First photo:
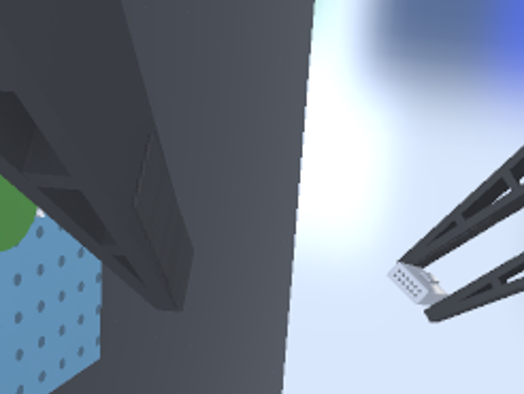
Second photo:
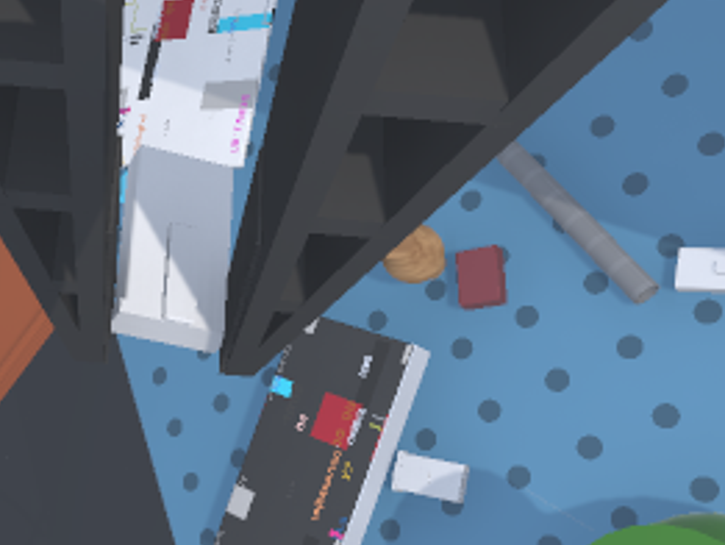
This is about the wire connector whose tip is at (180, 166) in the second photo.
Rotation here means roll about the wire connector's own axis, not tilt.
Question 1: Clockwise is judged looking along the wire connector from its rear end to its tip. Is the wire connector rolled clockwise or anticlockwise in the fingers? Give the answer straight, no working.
clockwise

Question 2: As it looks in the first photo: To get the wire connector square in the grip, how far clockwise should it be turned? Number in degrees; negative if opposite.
16

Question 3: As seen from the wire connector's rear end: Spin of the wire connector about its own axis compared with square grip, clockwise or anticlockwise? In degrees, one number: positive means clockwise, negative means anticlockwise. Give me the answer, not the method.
16

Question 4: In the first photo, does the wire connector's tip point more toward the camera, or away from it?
toward

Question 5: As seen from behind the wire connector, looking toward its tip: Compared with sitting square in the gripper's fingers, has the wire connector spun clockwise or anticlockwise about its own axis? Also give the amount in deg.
clockwise, 16°

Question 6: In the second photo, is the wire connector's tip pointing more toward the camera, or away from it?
away
